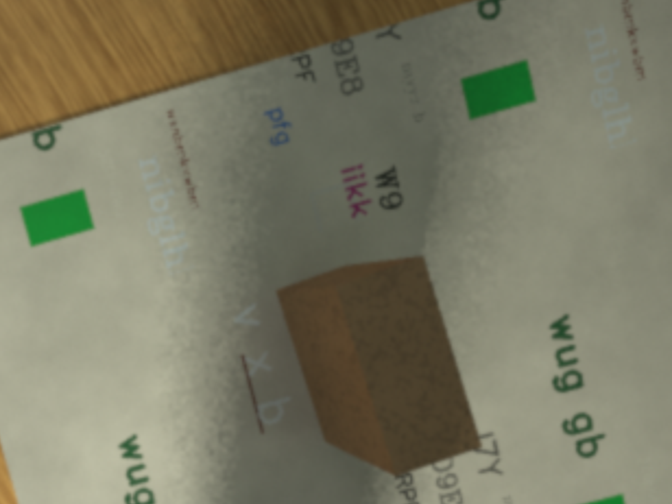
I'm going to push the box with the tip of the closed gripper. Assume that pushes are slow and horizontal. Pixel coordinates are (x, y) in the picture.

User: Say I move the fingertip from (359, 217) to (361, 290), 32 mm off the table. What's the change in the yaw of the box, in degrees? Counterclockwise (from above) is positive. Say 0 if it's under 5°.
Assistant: 0
